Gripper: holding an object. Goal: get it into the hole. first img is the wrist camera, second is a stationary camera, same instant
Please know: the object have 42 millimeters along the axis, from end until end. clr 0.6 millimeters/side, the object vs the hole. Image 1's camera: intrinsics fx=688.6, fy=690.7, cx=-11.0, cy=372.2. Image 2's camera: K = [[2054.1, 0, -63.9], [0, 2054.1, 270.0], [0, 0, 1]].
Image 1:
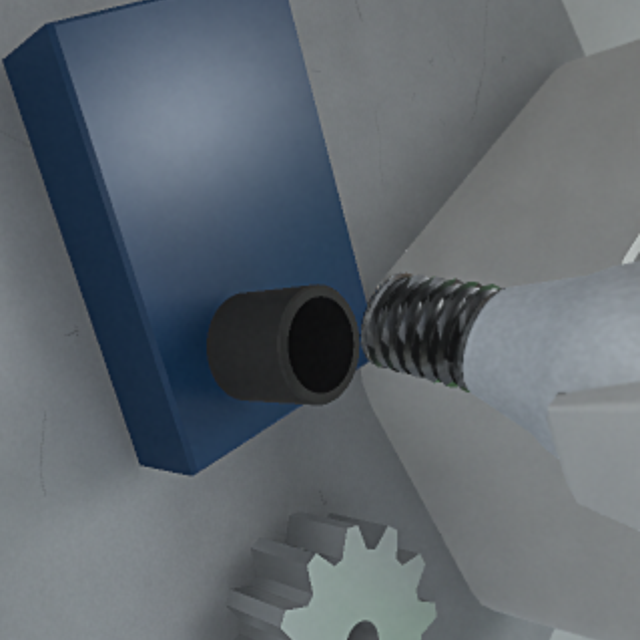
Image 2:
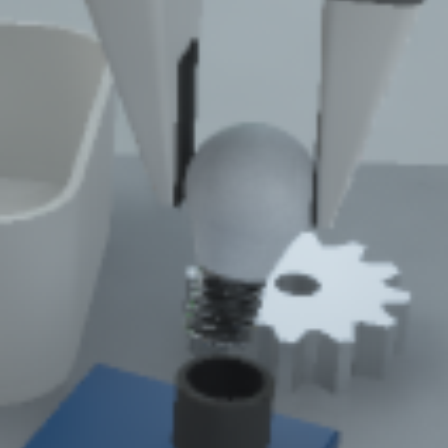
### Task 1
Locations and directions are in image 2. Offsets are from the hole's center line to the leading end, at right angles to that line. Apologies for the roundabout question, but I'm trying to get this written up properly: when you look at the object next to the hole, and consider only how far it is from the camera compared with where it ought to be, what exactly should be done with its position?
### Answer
Move it farther from the camera
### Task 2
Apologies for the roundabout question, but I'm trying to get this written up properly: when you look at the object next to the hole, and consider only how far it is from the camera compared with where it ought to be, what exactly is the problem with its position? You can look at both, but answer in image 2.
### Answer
It's too close to the camera
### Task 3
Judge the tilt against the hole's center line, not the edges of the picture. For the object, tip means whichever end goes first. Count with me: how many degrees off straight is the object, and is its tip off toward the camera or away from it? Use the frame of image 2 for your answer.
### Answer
13 degrees, toward the camera.
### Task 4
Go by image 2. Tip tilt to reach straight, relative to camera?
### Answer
13° away from the camera.
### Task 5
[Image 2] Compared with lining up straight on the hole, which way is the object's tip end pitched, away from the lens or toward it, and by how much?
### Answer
Toward the lens, 13°
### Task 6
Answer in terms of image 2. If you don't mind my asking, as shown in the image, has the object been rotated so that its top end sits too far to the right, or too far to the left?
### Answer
Its top end sits 8° too far to the right.
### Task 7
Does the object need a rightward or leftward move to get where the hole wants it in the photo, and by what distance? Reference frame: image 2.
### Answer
Rightward, 2.2 mm
